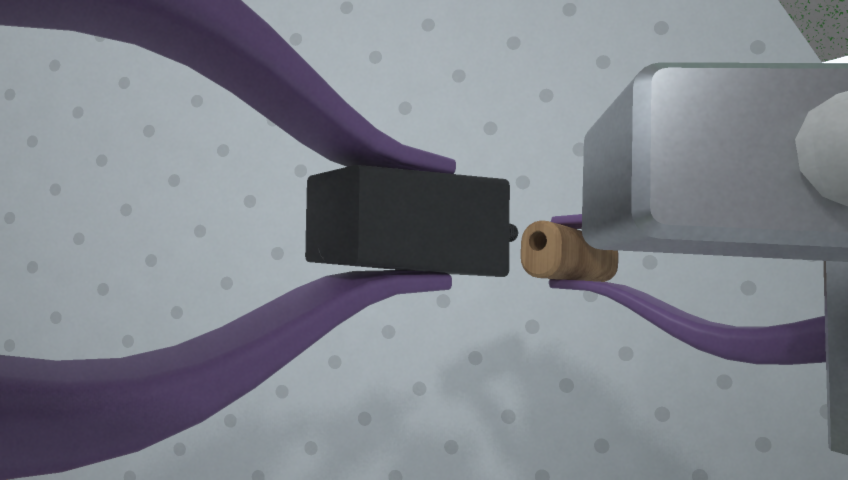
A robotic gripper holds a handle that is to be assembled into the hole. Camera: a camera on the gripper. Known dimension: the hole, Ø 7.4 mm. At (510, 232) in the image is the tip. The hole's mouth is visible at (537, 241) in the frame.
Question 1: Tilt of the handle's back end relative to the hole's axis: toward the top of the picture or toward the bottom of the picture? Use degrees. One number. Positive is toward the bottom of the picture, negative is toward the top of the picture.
4
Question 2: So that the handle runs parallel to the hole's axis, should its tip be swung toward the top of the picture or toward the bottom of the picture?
down
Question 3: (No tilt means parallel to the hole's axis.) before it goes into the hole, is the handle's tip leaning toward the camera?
no
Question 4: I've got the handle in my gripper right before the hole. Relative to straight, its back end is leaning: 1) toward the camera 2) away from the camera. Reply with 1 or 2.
1
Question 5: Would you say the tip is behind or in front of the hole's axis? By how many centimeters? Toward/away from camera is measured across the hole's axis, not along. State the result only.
0.47 cm in front
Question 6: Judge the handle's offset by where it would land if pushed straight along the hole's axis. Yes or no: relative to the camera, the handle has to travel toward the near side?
No
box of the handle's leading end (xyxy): [502, 223, 518, 241]
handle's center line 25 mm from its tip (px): (462, 228)
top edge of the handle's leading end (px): (512, 223)
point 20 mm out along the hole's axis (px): (508, 235)
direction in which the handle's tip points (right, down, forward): [0.69, 0.03, 0.73]
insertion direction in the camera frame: [0.69, 0.10, 0.71]
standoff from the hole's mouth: 2.64 cm
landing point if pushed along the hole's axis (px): (549, 241)
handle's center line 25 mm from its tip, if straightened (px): (461, 222)
